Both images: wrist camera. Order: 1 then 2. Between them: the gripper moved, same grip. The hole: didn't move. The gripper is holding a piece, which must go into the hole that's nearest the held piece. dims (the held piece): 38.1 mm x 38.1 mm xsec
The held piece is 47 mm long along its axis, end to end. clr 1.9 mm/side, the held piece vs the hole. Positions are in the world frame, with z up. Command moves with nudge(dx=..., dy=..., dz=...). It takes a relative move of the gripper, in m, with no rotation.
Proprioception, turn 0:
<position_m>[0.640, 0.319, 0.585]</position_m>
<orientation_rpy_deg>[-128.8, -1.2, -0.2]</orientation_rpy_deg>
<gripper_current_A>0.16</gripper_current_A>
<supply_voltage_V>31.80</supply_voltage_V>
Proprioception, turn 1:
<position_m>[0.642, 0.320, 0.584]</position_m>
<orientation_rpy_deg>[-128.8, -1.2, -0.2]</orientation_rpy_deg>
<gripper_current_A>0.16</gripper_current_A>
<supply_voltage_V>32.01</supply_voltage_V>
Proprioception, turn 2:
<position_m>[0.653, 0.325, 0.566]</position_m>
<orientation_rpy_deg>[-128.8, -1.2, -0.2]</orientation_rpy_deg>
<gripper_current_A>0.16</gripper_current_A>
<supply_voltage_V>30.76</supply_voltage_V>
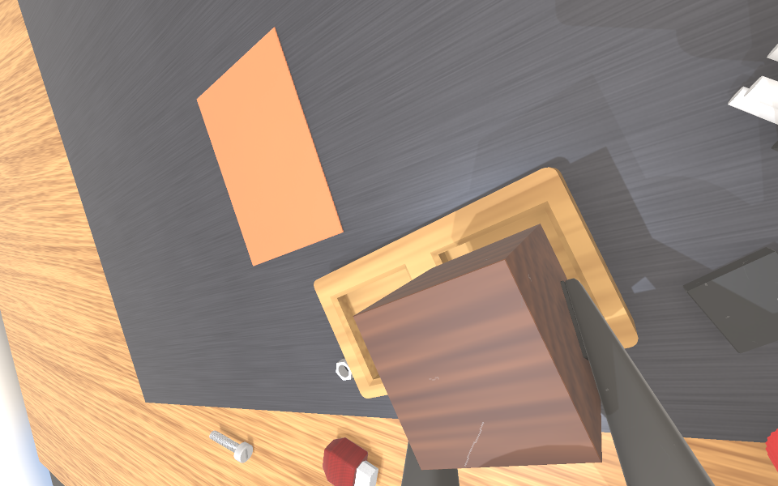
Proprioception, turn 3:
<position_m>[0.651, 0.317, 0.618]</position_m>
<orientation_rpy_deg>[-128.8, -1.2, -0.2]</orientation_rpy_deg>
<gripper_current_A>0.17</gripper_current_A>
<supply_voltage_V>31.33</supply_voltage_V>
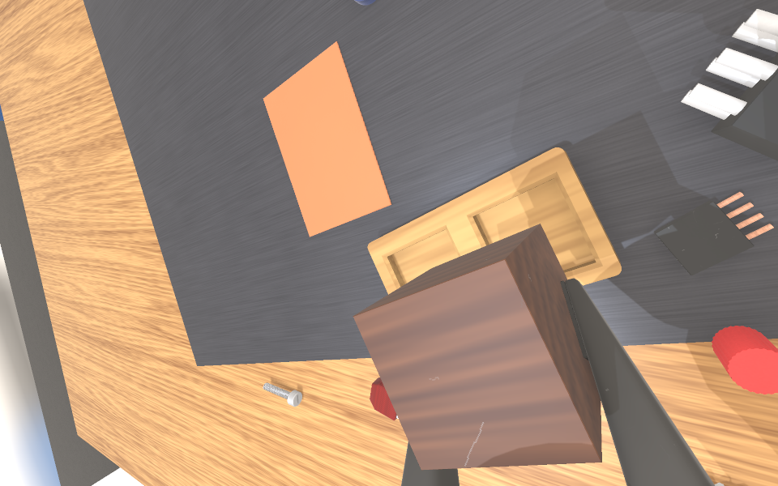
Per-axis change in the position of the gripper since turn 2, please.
[-0.002, -0.008, 0.052]

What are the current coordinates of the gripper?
[0.651, 0.317, 0.618]

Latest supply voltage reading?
31.33 V
